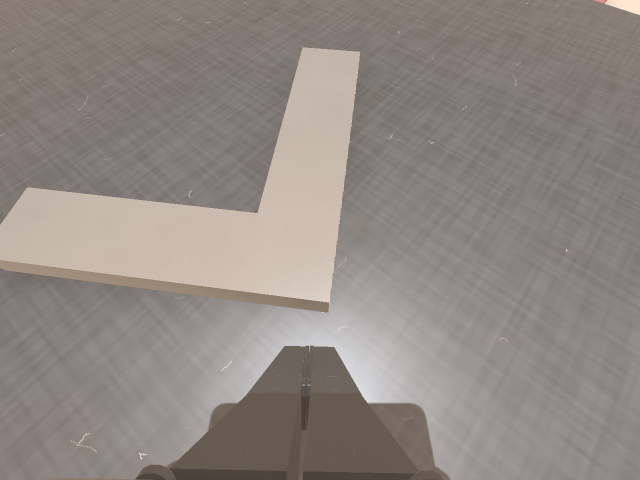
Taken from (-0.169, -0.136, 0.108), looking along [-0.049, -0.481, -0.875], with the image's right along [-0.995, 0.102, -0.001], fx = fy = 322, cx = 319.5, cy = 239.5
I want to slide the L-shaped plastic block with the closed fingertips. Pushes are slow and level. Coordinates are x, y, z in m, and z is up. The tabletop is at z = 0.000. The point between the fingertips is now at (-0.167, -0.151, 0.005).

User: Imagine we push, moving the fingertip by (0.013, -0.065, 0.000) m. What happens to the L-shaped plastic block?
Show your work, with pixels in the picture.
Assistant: The push goes from (309, 364) to (261, 194).
In the picture, it goes mostly up.
The center of mass is at (246, 185).
The push's line passes right of the center of mass.
Pushing up, right of the center of mass, turns it counterclockwise.
Answer: It slides, and turns counterclockwise by about 10° (seen from above).
